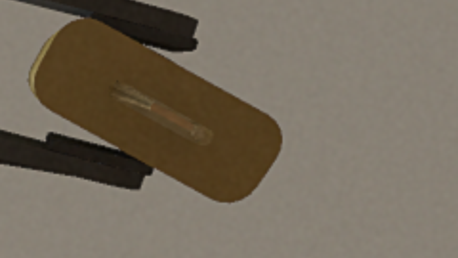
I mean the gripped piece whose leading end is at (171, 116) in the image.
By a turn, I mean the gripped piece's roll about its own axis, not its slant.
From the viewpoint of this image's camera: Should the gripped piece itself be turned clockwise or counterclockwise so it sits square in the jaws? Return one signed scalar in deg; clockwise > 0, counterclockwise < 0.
-14
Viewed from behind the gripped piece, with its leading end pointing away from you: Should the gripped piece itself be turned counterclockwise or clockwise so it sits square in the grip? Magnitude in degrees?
14° clockwise
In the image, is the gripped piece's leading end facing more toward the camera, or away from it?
toward
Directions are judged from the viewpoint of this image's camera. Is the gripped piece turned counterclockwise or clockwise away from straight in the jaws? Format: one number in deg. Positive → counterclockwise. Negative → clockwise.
-14
